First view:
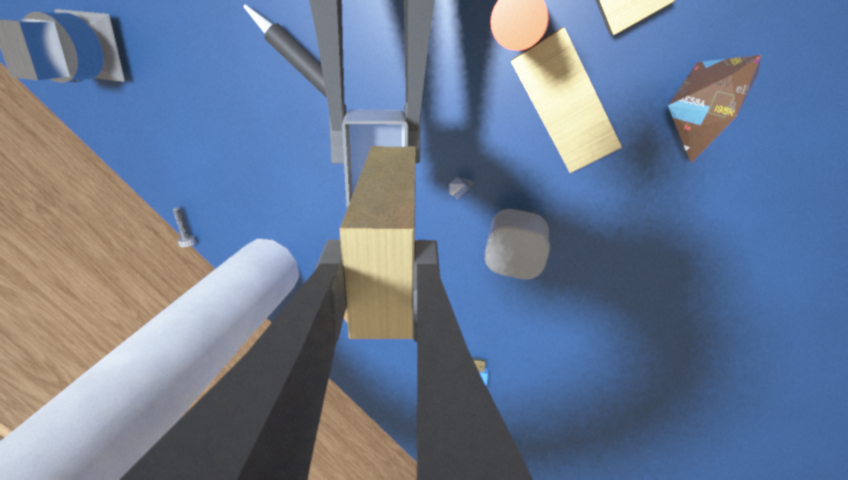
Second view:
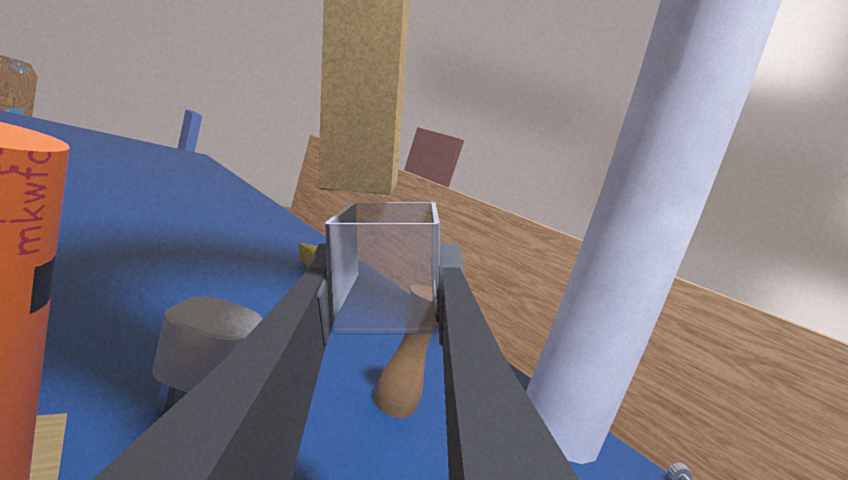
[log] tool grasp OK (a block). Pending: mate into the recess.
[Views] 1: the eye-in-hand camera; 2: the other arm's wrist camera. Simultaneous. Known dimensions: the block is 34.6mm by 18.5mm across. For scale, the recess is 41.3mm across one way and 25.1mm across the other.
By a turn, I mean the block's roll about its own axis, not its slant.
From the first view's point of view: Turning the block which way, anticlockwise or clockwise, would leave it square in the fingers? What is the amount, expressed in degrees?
0°
